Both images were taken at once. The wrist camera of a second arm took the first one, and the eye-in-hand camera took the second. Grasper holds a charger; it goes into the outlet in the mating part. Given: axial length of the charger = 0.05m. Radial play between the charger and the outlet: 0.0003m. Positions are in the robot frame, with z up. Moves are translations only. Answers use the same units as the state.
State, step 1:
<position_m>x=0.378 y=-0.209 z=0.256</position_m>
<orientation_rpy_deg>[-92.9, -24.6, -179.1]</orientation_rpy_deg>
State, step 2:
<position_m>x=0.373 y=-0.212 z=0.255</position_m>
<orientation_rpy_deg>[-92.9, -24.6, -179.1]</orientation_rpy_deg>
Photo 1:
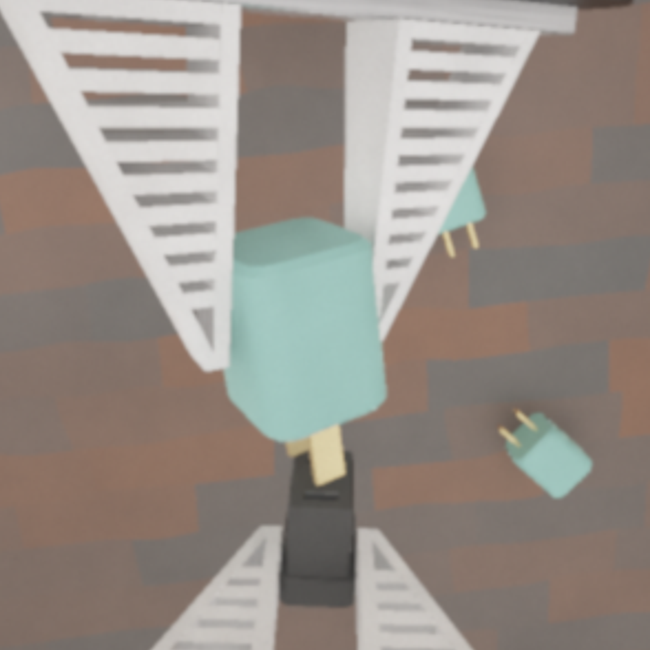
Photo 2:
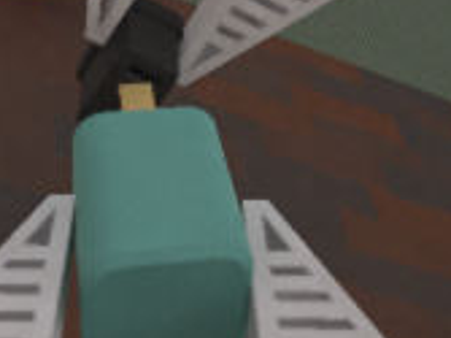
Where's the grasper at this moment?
x=0.373 y=-0.212 z=0.255
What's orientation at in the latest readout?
[-92.9, -24.6, -179.1]
